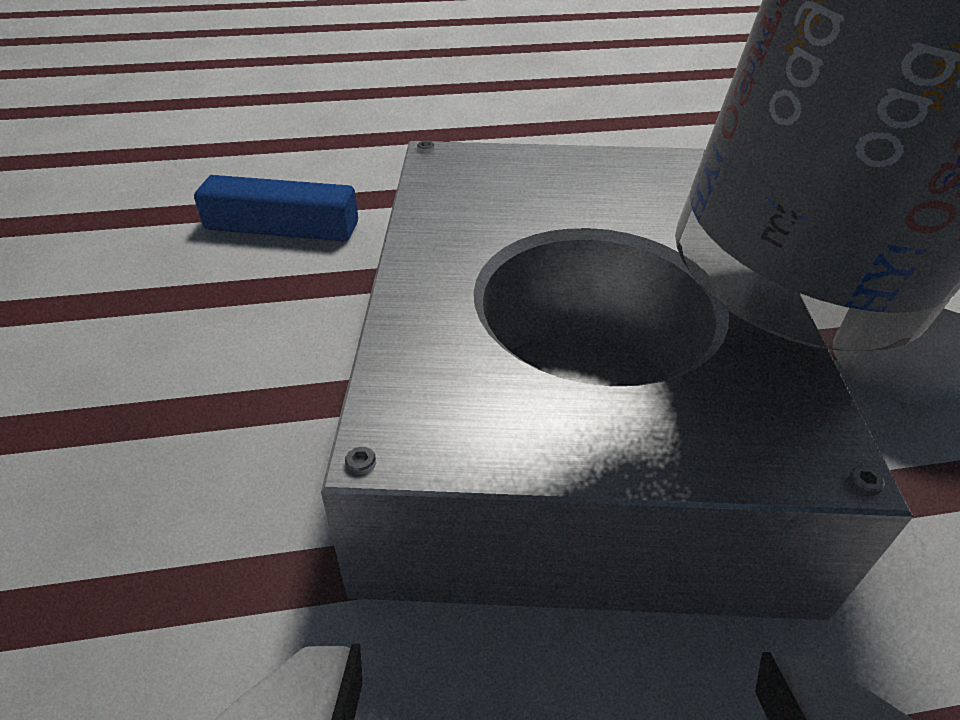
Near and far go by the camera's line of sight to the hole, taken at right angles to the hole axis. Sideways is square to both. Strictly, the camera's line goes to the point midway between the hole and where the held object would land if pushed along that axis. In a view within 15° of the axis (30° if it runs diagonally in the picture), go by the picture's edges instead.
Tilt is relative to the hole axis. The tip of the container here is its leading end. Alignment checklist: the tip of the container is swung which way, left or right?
left
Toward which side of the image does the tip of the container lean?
Left
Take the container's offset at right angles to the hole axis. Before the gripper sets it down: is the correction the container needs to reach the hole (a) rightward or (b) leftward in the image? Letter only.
b
